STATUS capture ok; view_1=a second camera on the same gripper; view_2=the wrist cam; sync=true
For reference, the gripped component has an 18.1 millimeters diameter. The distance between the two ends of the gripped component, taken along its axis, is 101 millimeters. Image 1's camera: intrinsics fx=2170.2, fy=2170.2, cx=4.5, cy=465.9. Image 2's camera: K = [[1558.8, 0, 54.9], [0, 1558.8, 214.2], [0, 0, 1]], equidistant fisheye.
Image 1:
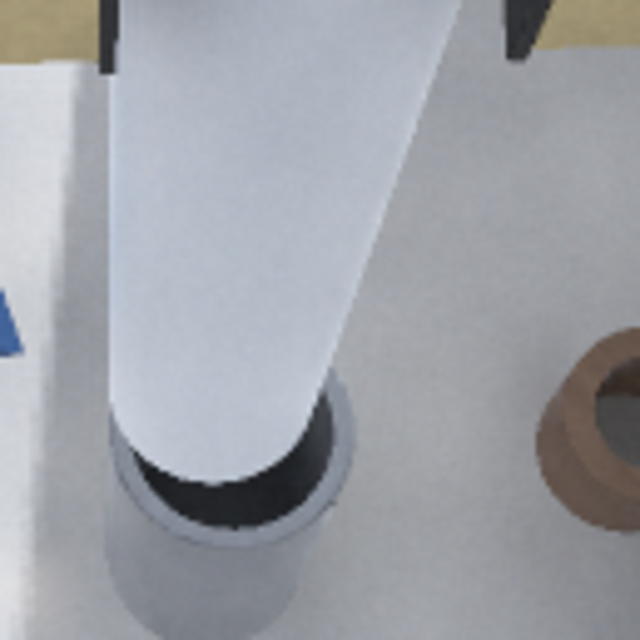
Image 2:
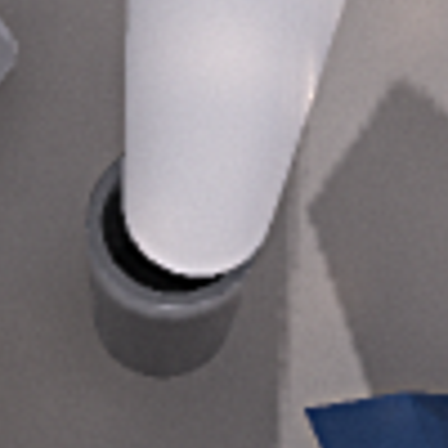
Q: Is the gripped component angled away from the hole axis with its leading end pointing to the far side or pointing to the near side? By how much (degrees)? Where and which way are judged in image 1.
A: Far side, 1 degree

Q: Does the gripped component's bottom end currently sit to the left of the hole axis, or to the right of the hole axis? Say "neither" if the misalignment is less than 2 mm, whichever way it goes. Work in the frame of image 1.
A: Left
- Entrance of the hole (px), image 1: [232, 430]
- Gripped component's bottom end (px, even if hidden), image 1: [210, 388]
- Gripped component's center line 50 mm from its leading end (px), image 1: [246, 185]
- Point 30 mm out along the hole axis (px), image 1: [254, 330]
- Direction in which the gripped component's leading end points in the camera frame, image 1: [0.04, 0.23, 0.97]
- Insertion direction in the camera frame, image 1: [0.04, 0.25, 0.97]
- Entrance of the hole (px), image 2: [174, 222]
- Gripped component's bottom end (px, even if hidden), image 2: [197, 208]
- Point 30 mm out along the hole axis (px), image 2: [183, 150]
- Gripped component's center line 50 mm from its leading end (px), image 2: [224, 49]
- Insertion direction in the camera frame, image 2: [0.04, 0.27, 0.96]
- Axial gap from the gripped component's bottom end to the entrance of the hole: 10 mm
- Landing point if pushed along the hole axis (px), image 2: [193, 230]
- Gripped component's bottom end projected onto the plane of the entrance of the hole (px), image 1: [205, 419]

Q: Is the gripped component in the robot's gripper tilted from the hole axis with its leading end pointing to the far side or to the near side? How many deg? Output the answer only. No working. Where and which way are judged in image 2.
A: Near side, 1 degree

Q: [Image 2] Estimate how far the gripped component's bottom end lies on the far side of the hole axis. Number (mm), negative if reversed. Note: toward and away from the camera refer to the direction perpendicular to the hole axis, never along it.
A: -1
